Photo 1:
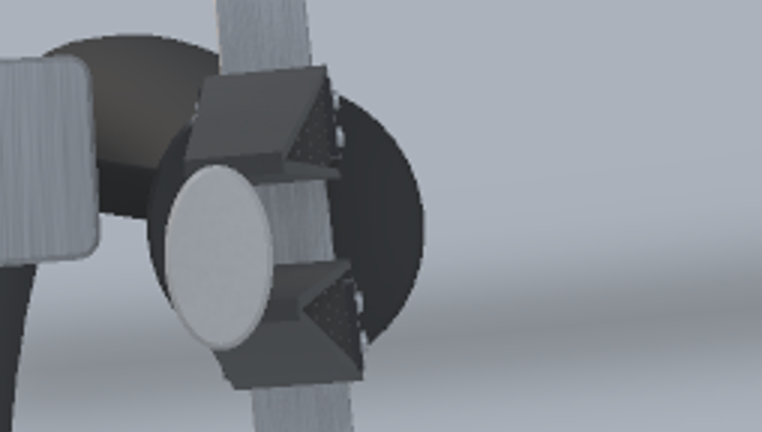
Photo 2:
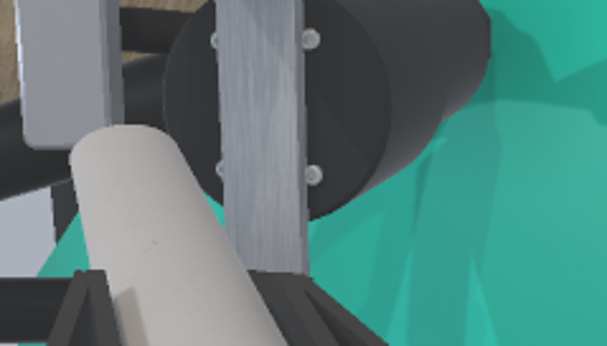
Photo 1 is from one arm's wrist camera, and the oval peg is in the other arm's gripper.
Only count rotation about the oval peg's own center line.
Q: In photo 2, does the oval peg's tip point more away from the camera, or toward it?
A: Away
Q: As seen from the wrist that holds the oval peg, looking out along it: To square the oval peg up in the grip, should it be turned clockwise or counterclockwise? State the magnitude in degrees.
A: Clockwise, 4°
